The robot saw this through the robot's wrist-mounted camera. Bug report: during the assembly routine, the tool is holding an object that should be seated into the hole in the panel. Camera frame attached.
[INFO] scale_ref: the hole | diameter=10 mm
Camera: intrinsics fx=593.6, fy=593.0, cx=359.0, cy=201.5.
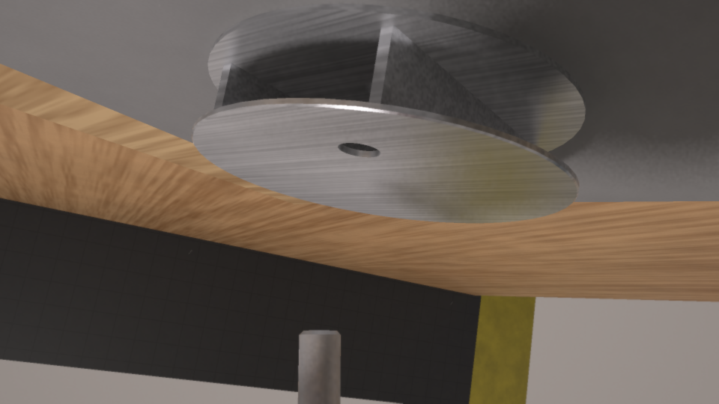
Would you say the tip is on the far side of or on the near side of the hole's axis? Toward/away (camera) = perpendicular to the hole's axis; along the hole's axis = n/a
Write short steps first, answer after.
Tip at [320, 330], hole at [359, 150]
Gap along the axis ≈ 41.5 mm
Pushed straight in, it lands at [350, 151]
Its miss has a component of 3.0 px to the far side
Scale that way ≈ 1.25 px/mm
Offset = 3.0 / 1.25 = 2.4 mm
Final answer: Far side
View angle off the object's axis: 89°
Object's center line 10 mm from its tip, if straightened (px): [312, 377]
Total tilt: 9°
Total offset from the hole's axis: 3.1 mm
